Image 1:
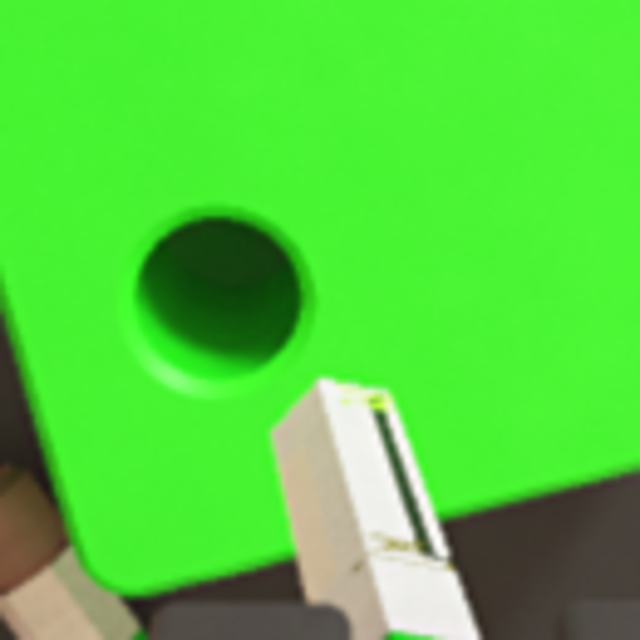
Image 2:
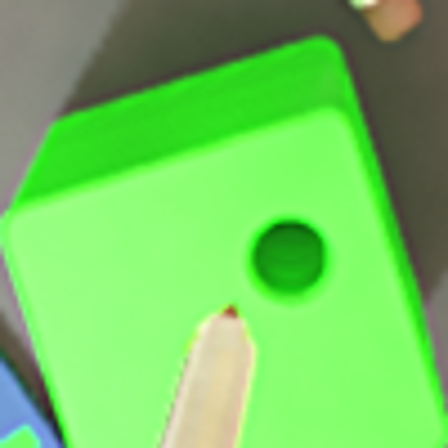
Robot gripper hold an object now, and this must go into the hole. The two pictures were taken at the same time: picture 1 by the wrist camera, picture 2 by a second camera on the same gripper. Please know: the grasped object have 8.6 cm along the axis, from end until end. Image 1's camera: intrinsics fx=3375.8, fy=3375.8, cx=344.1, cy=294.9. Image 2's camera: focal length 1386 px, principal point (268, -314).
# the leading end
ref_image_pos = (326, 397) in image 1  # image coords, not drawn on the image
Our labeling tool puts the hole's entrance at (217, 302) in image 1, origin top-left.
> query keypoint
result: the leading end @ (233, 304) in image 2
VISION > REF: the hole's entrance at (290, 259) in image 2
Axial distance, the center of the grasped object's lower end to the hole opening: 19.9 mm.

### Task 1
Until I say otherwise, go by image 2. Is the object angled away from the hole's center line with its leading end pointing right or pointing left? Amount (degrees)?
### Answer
5° right

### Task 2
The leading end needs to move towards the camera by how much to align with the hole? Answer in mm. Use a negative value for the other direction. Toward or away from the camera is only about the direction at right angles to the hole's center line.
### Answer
-2
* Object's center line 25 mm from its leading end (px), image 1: (356, 498)
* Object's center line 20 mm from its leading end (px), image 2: (215, 373)
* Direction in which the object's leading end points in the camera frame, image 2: [0.09, -0.01, 1.00]
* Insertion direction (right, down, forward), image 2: [0.01, -0.01, 1.00]
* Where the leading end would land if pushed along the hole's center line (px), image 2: (237, 247)
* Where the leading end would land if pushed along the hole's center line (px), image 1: (329, 333)
